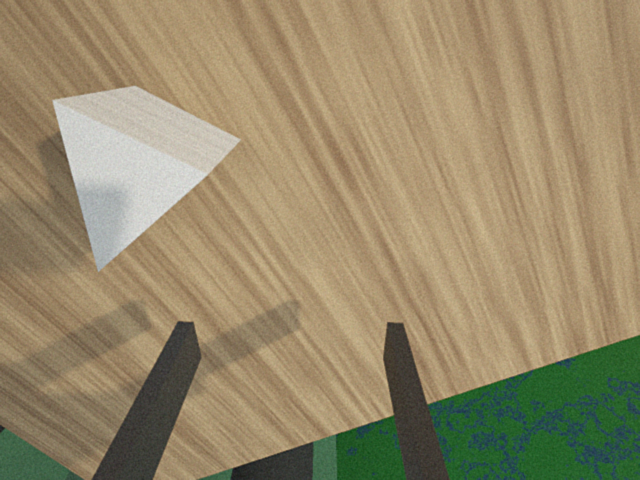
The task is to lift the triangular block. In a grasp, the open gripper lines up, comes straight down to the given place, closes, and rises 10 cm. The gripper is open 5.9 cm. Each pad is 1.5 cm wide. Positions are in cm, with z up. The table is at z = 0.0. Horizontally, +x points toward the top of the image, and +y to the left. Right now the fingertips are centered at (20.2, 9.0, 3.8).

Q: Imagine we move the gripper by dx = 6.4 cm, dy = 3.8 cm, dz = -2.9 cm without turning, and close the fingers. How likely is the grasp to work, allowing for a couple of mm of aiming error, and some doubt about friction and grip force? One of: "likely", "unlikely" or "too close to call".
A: too close to call

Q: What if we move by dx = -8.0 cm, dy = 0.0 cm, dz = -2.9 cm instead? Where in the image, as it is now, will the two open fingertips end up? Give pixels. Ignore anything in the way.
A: (243, 415) and (361, 416)

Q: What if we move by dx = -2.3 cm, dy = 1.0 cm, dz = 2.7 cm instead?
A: (146, 466) and (355, 468)

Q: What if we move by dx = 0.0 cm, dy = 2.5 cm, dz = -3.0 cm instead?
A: (159, 283) and (309, 283)

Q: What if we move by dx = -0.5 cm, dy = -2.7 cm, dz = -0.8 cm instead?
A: (285, 331) and (457, 332)

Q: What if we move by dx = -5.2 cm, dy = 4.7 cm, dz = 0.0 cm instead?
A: (99, 436) and (250, 438)

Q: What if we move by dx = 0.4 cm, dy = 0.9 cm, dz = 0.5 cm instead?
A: (163, 338) and (359, 339)

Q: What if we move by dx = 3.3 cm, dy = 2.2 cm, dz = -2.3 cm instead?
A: (139, 213) and (315, 214)
